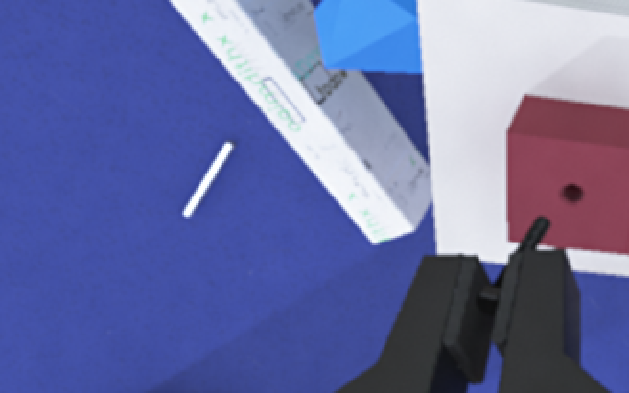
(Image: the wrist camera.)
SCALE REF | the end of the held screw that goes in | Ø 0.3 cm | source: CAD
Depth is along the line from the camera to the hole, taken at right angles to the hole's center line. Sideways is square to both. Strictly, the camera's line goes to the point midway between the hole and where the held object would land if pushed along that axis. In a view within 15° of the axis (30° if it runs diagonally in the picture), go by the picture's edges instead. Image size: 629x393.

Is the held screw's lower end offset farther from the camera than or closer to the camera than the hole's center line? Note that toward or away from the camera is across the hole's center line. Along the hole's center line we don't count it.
closer
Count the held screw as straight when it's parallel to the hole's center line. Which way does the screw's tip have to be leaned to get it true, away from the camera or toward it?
Away
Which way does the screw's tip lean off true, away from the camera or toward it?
Toward
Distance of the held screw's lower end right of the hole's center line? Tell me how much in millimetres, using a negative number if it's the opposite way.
-3.8
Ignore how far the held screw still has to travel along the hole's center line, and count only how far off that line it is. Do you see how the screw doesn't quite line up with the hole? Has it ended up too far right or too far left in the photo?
It's ended up too far left.
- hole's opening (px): [572, 194]
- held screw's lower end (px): [543, 221]
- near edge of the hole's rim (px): [575, 186]
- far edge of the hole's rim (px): [570, 203]
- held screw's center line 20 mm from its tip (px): [492, 301]
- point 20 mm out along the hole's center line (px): [556, 253]
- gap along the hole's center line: 23.2 mm
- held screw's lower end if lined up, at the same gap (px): [554, 263]
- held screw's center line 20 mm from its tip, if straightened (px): [520, 297]
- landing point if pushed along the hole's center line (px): [564, 155]
